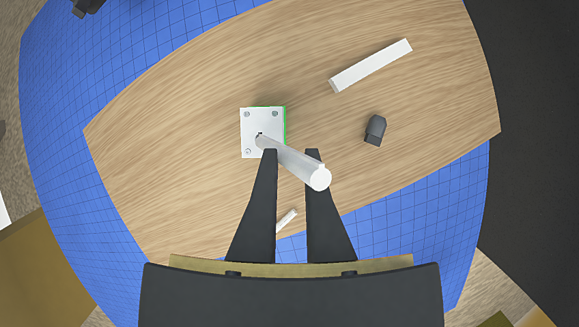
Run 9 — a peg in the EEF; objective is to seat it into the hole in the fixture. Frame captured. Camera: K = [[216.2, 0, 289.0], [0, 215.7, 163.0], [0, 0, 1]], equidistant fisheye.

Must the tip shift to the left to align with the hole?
Yes

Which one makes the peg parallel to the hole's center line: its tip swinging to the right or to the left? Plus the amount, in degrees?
21.3° right

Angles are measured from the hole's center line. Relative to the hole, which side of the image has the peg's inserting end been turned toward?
Left

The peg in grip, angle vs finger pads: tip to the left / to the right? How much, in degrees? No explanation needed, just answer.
21.3° left

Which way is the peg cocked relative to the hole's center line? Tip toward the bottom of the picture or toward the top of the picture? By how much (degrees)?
0.8° up

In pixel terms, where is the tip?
(260, 141)

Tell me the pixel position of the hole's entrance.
(260, 139)

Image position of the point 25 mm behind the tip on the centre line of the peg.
(270, 148)

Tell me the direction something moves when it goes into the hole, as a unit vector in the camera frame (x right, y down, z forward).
[0.01, -0.24, 0.97]

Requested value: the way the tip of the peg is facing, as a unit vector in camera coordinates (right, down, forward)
[-0.36, -0.24, 0.90]

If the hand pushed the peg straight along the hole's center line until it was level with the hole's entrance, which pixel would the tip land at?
(265, 137)

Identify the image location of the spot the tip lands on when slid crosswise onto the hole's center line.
(255, 144)
